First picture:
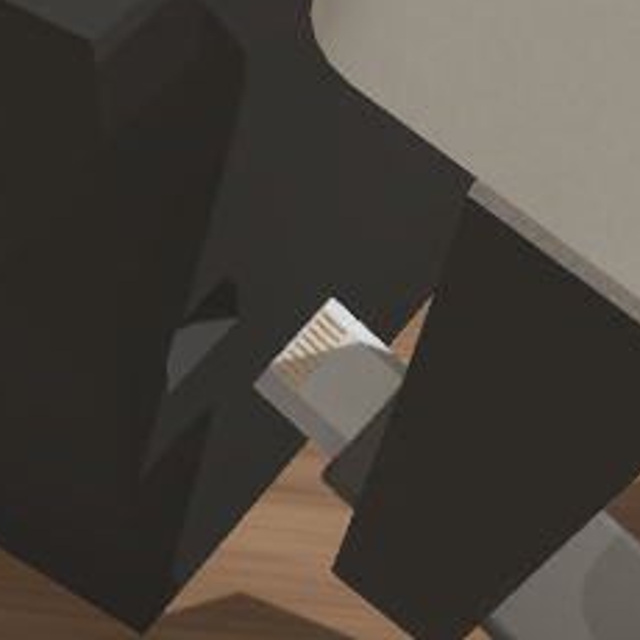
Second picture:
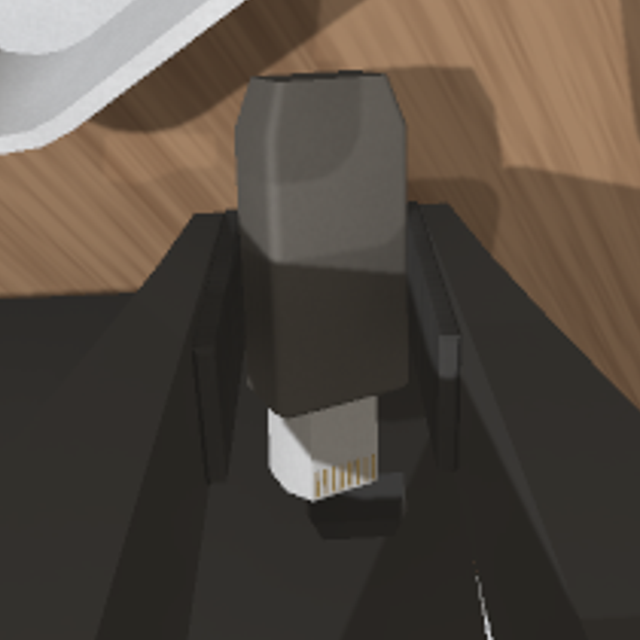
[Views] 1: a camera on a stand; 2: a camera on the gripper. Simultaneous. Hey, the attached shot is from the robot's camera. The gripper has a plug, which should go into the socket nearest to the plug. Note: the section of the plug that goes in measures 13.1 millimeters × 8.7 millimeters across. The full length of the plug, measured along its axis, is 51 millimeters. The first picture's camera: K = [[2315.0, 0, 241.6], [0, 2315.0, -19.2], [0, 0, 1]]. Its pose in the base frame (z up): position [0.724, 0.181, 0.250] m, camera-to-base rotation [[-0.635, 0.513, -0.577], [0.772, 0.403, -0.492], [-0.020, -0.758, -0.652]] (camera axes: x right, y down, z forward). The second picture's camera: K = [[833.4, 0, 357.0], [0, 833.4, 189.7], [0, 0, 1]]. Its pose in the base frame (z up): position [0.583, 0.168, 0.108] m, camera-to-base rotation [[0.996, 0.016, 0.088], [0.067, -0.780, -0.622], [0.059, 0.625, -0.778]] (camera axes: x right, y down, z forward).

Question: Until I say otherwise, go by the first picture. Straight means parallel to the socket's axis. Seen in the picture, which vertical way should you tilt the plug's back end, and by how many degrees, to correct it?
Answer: Up, 15°

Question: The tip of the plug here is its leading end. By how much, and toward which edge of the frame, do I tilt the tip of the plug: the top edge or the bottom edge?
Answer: 15° toward the bottom edge
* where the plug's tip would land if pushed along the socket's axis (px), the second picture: [332, 516]

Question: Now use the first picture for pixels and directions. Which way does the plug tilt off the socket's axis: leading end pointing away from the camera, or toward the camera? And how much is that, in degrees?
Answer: toward, 21°

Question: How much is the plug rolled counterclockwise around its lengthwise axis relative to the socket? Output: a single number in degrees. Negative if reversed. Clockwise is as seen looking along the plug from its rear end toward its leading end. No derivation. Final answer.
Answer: 25
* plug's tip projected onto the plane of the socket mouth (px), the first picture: [220, 301]
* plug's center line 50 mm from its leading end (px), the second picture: [319, 88]

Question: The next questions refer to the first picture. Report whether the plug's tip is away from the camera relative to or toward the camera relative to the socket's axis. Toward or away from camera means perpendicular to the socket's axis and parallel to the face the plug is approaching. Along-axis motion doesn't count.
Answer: away
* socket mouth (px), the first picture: [203, 328]
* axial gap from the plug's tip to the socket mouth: 10.2 mm
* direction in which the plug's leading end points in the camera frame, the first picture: [-0.74, -0.66, 0.13]
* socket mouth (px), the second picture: [356, 505]
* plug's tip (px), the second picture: [330, 474]
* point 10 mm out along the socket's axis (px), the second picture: [356, 464]
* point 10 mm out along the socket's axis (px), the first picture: [274, 366]

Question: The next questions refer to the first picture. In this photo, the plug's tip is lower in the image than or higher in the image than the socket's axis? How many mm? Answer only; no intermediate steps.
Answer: higher, 3.7 mm

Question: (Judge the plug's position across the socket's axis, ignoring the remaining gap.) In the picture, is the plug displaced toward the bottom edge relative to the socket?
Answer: No
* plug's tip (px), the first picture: [292, 339]
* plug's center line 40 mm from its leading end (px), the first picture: [557, 584]
